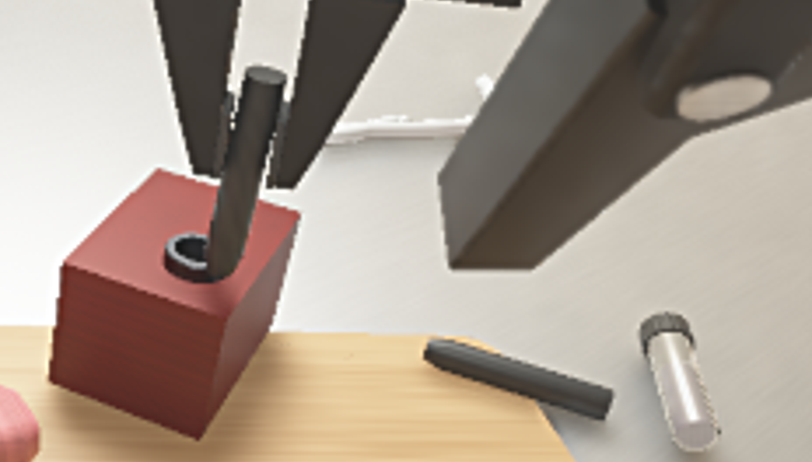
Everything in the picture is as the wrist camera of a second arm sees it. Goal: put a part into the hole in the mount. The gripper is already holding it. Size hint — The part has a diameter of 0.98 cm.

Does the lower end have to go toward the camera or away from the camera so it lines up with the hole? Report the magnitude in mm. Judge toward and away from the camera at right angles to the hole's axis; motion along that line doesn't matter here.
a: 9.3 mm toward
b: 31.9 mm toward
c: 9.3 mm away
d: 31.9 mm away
c

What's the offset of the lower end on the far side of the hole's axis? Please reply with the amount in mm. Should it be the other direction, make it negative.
-9.3
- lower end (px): [219, 271]
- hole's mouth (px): [198, 249]
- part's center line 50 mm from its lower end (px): [263, 86]
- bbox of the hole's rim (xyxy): [174, 236, 222, 262]
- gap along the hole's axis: 0.2 mm
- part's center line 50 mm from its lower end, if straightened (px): [259, 85]
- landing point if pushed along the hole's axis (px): [219, 272]
